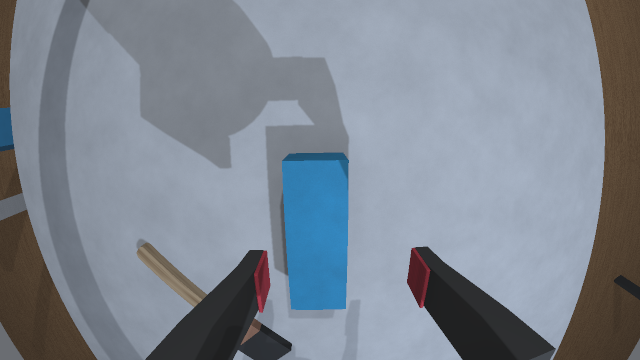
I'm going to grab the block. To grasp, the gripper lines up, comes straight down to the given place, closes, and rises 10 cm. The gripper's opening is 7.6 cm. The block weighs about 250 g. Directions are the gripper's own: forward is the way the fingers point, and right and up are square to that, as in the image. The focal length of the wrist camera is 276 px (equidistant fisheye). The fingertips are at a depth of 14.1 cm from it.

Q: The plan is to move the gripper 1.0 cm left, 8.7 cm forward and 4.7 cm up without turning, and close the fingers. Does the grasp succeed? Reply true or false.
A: true

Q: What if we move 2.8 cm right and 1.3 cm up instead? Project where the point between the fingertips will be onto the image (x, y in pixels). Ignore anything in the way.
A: (393, 245)

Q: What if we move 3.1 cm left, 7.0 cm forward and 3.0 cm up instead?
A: (292, 184)

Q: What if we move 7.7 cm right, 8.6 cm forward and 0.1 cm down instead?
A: (422, 214)

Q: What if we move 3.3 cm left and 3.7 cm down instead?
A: (283, 320)

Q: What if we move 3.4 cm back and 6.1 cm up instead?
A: (349, 164)

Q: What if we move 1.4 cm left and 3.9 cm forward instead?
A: (314, 239)

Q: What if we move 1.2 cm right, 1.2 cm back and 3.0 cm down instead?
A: (362, 324)
